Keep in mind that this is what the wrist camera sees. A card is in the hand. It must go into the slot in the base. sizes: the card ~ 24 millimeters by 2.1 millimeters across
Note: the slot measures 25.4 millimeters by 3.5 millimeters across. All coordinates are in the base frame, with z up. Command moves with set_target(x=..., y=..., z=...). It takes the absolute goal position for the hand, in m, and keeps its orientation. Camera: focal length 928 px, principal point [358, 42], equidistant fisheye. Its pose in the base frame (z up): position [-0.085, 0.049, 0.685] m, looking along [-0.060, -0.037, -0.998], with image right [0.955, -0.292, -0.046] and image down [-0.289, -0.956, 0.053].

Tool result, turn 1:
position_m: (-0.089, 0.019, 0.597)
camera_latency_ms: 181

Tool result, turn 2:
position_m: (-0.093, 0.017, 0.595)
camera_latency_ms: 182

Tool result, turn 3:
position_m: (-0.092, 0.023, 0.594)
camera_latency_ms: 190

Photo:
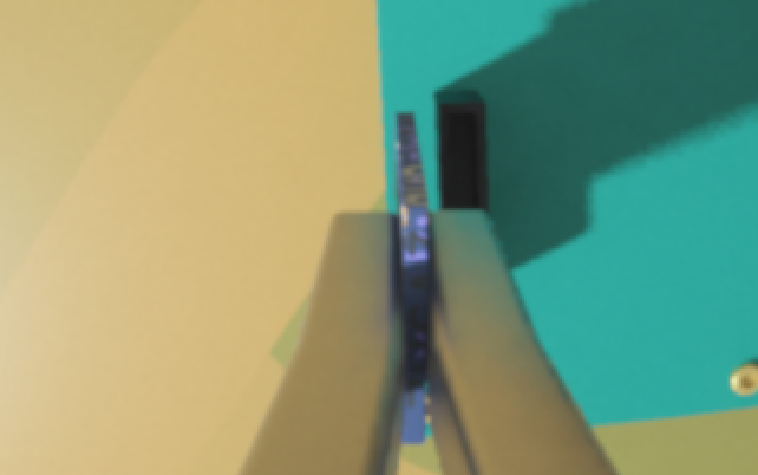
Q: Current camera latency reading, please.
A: 190 ms

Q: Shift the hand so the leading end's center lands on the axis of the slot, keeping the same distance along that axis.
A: set_target(x=-0.085, y=0.019, z=0.594)

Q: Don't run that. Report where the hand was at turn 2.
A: (-0.093, 0.017, 0.595)

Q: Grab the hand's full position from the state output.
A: (-0.092, 0.023, 0.594)
